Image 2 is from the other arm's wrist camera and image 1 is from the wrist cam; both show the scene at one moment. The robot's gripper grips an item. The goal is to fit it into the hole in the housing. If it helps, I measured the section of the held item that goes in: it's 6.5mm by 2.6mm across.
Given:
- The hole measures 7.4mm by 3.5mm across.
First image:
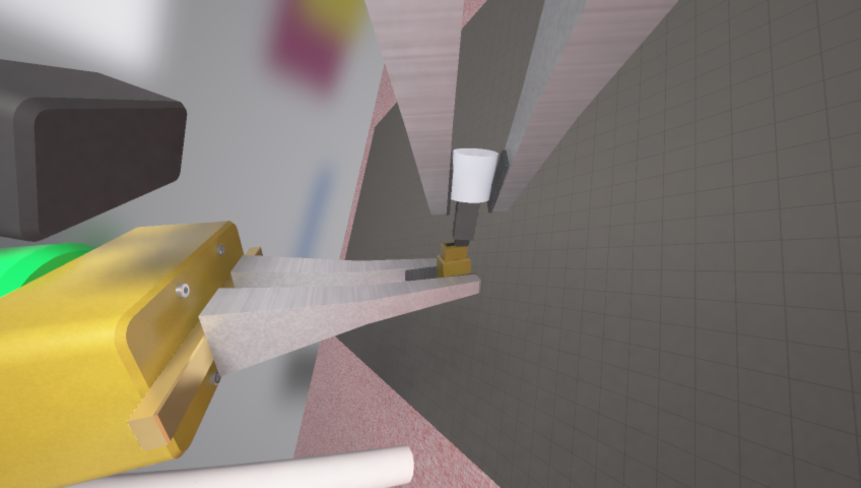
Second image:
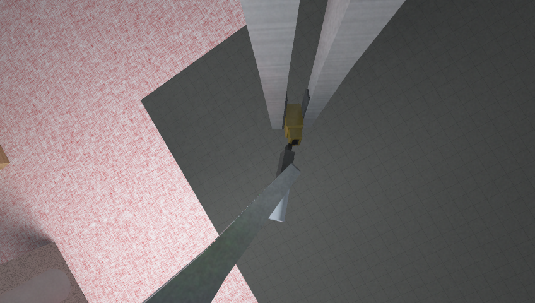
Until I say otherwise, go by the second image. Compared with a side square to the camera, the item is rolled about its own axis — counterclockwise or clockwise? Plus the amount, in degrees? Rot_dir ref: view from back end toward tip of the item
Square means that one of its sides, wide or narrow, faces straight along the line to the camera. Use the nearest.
Hard to tell from this view: probably between 30 degrees clockwise and 15 degrees counterclockwise. A closer look or another angle would help.
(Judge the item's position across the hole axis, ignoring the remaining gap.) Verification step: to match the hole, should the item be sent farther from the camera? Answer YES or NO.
NO
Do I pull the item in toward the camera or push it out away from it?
Pull it in toward the camera, 1.7 mm.
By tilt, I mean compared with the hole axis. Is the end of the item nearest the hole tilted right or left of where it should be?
right
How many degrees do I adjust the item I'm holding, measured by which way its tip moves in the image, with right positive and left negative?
-15°
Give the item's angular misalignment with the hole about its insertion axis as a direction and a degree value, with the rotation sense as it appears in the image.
clockwise 16 deg
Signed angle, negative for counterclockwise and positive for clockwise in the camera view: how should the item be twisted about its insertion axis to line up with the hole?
-16°
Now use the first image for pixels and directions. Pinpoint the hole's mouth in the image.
x=453, y=244
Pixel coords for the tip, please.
x=461, y=245
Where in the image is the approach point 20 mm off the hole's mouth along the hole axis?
x=454, y=203
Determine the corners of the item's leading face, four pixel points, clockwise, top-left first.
x=455, y=243, x=466, y=244, x=466, y=246, x=456, y=246
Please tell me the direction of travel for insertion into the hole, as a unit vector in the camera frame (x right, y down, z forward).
[0.02, 0.92, 0.38]
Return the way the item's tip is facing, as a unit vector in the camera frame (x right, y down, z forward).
[-0.06, 0.80, 0.60]
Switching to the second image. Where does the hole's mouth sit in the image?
x=295, y=142
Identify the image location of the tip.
x=288, y=144
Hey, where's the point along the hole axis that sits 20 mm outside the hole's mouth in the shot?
x=299, y=174
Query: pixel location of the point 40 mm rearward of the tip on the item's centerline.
x=276, y=212
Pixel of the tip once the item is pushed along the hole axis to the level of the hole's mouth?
x=288, y=144
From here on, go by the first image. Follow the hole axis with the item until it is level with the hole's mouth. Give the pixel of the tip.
x=461, y=246
